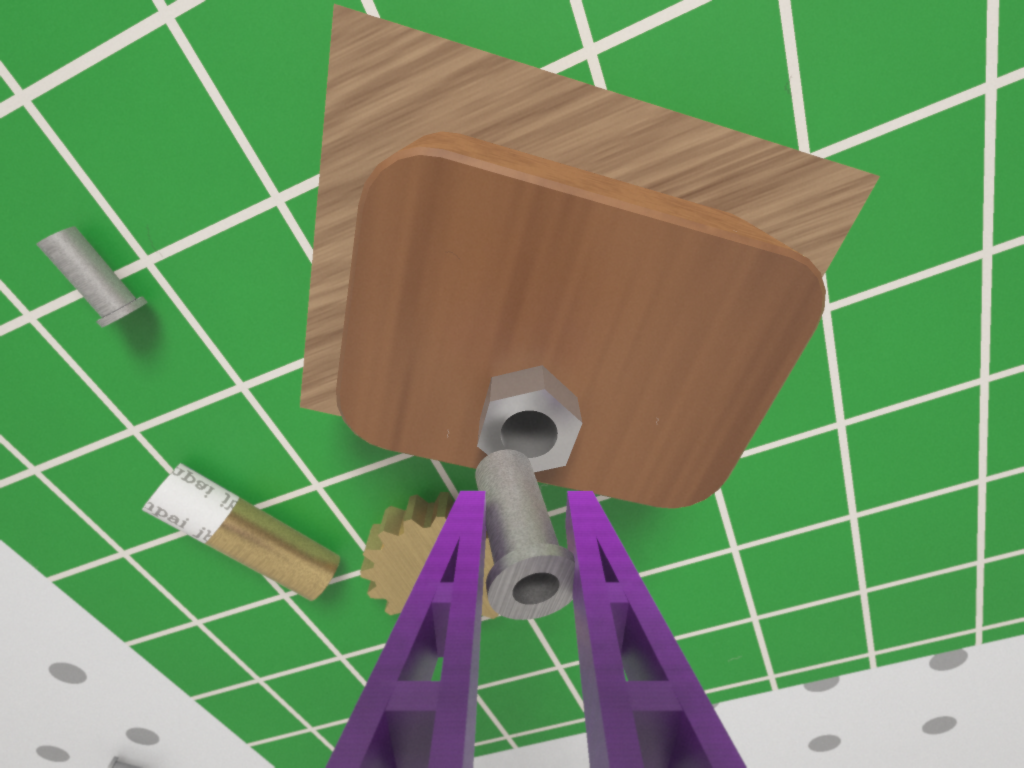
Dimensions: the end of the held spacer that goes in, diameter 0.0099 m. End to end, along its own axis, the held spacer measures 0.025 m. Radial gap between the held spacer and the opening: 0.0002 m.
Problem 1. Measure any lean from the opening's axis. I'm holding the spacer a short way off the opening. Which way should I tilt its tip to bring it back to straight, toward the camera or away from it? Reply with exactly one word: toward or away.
away
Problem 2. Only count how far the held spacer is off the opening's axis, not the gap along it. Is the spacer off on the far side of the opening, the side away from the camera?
Yes
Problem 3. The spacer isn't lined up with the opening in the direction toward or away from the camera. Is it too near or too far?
Too far
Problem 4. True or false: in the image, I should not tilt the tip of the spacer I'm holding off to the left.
True
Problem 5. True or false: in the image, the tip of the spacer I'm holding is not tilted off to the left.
False
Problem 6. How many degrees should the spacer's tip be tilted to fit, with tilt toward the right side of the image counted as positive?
11°
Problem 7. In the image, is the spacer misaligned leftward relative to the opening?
Yes
